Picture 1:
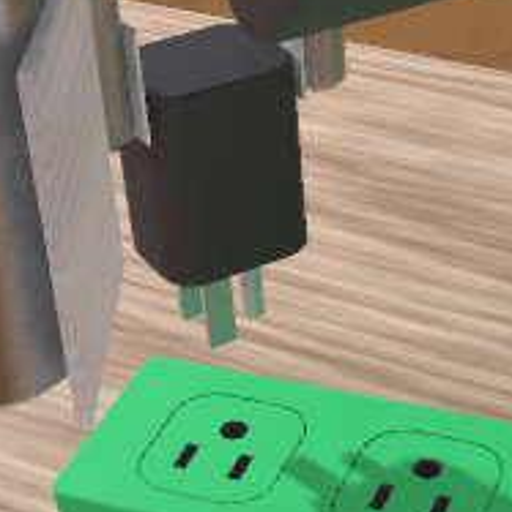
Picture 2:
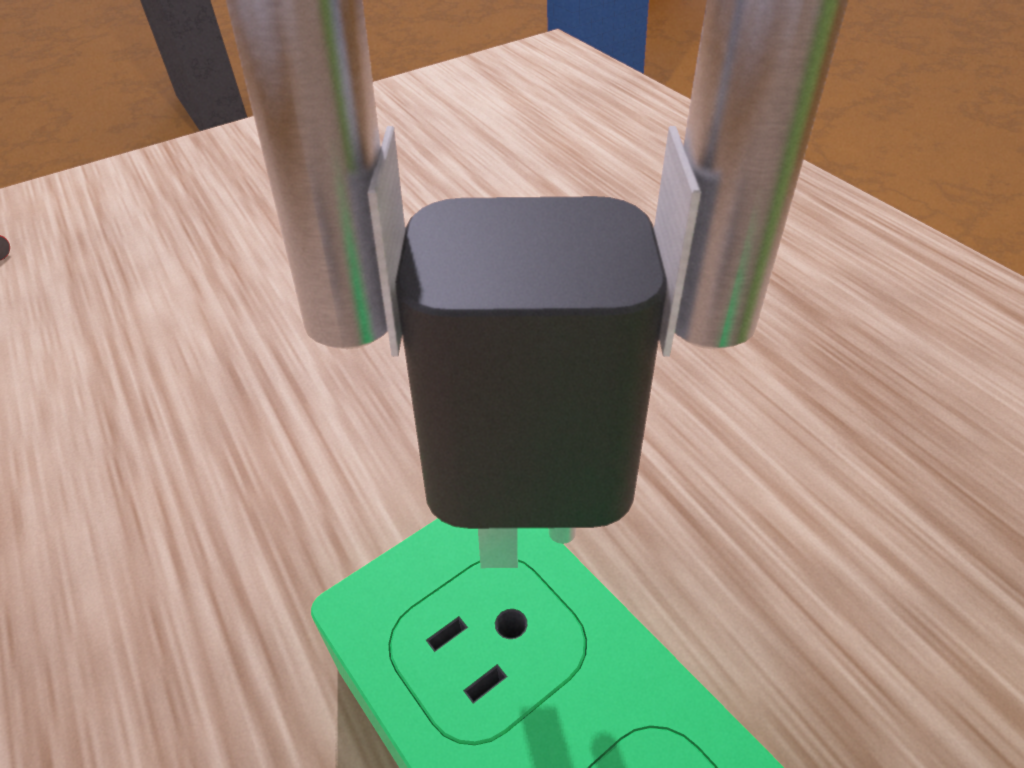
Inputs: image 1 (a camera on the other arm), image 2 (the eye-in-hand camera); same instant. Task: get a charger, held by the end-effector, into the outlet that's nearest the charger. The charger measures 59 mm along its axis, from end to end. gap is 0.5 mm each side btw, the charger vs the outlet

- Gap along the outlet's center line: 25.1 mm
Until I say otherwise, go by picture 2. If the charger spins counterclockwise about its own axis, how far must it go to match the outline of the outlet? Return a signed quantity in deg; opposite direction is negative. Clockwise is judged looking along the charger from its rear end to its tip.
+38
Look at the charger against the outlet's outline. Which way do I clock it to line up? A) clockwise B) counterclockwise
B
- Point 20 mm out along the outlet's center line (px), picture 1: (211,374)
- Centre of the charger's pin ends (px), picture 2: (528,534)
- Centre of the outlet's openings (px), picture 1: (222,446)
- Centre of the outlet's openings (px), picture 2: (487,641)
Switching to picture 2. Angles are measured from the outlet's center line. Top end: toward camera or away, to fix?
toward
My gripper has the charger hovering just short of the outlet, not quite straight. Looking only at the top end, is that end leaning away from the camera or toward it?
Away from the camera.
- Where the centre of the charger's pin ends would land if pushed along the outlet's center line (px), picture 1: (243,413)
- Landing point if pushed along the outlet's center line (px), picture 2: (533,604)
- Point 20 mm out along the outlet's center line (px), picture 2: (478,589)
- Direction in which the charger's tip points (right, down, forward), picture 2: [0.01, 0.73, 0.68]
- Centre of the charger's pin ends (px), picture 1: (230,322)
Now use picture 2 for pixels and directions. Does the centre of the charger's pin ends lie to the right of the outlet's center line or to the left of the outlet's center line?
Right
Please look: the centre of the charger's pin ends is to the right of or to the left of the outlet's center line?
Right
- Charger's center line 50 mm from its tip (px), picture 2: (529,307)
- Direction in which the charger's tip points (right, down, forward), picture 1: [0.04, 0.78, 0.63]
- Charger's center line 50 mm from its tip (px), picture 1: (204,104)
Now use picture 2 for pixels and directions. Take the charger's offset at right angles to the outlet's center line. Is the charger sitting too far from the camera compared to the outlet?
Yes
